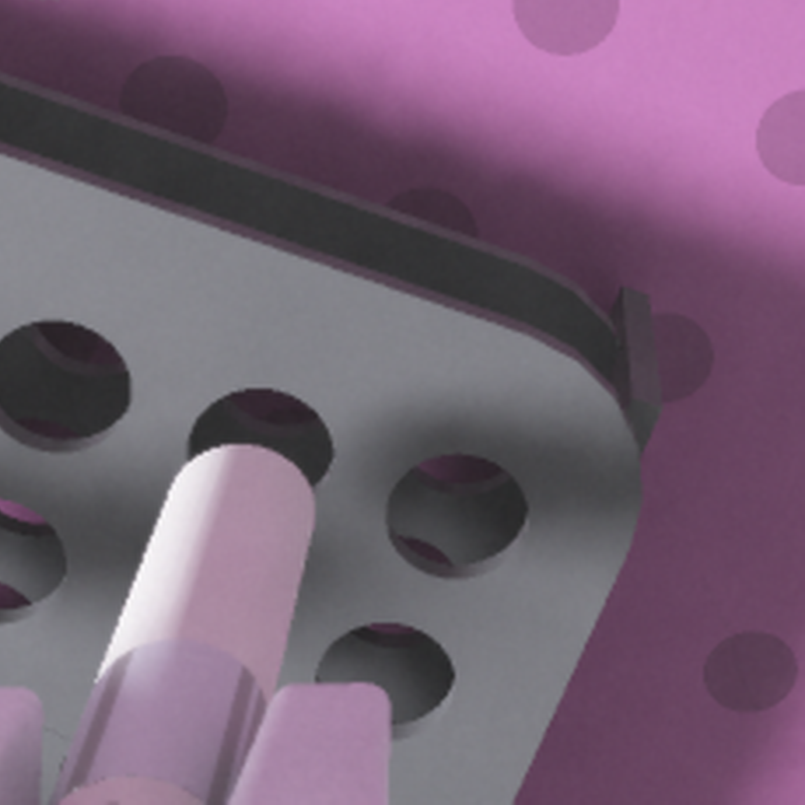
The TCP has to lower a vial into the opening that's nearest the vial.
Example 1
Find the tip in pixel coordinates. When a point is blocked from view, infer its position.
(243, 504)

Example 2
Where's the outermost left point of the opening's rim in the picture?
(188, 436)

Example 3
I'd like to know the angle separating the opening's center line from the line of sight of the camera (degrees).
32 deg

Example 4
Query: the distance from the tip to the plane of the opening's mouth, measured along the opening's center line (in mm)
10 mm

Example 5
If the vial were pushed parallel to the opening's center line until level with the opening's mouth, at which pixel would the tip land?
(260, 444)

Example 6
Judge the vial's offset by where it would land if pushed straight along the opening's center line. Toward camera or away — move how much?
1 mm away from the camera.

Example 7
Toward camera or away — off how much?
1 mm toward the camera.

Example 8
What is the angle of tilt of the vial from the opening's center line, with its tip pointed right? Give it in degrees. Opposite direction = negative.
1

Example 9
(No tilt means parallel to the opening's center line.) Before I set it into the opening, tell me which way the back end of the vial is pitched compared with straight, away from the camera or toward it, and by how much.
Toward the camera by 2°

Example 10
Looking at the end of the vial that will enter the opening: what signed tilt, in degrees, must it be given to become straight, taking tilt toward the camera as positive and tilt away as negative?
2°
